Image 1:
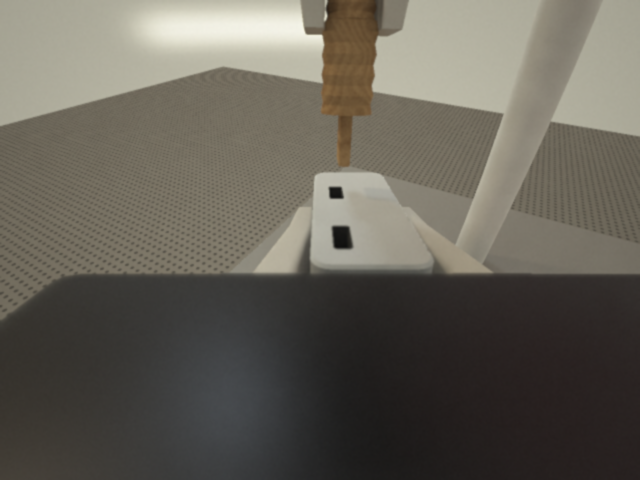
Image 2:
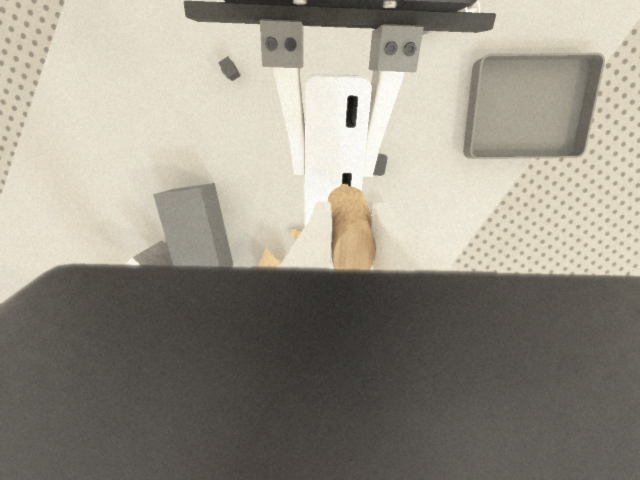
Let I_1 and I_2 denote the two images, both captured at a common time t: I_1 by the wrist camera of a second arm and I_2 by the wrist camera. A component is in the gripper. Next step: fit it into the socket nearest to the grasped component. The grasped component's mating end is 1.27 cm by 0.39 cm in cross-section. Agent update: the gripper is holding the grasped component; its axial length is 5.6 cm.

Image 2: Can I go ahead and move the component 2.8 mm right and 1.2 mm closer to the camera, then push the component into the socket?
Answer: Yes. It's already straight, so go ahead.
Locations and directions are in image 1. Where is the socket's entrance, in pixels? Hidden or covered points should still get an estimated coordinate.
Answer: [335, 192]
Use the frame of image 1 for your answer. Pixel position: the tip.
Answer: [342, 162]
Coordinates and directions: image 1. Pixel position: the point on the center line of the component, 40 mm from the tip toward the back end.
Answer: [349, 27]
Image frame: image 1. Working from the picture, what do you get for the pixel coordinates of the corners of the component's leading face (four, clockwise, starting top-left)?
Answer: [336, 158], [346, 158], [349, 166], [338, 166]
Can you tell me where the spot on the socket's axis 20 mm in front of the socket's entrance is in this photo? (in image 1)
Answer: [337, 135]
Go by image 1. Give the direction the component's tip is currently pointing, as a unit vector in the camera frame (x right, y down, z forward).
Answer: [-0.02, 0.88, 0.47]
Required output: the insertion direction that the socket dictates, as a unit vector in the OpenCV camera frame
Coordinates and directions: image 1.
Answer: [0.00, 0.88, 0.47]
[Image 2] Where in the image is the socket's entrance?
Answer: [346, 185]
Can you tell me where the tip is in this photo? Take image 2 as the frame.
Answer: [343, 196]
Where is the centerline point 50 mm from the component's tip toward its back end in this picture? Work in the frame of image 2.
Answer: [352, 246]
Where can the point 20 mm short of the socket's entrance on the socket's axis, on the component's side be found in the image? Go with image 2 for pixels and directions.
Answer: [350, 199]
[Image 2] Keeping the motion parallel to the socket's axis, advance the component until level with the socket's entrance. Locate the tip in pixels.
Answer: [341, 189]
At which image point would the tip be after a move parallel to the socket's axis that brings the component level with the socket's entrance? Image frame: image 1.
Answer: [341, 190]
